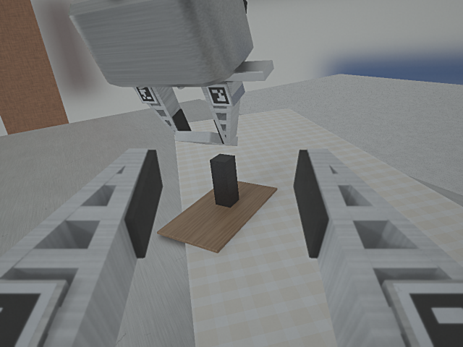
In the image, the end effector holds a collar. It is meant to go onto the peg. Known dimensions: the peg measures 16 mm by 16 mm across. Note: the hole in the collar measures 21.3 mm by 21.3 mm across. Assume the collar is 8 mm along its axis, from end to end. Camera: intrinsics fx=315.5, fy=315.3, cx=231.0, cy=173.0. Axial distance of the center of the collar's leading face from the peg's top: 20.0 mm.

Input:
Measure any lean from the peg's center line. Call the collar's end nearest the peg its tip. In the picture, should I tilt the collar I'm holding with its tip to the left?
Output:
No
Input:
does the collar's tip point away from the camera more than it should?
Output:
no
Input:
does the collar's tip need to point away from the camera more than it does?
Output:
yes
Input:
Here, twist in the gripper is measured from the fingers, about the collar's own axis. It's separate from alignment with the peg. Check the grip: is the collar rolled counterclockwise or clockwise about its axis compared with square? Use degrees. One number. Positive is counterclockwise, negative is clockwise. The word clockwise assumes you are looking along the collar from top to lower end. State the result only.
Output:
-5
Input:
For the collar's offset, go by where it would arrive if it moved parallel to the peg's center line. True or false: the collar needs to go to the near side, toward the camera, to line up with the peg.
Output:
False
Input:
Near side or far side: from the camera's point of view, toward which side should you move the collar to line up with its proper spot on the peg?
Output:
Far side
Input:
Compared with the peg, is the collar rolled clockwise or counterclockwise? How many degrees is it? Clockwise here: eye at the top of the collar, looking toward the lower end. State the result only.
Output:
Clockwise, 4°
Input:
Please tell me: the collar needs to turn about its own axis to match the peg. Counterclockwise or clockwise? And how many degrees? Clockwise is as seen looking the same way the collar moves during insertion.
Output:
Counterclockwise, 4°
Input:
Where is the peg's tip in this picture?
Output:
(222, 157)
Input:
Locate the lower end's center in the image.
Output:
(206, 143)
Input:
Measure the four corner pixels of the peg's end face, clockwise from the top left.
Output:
(209, 160), (219, 153), (235, 155), (225, 162)
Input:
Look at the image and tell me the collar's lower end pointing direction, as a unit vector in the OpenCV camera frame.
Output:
[-0.08, 1.00, 0.05]
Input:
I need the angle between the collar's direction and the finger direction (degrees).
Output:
44°
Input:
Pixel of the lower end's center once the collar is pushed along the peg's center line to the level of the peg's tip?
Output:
(209, 166)
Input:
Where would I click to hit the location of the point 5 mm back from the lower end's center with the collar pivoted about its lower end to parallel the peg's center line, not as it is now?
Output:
(205, 137)
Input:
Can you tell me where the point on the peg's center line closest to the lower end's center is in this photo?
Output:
(219, 135)
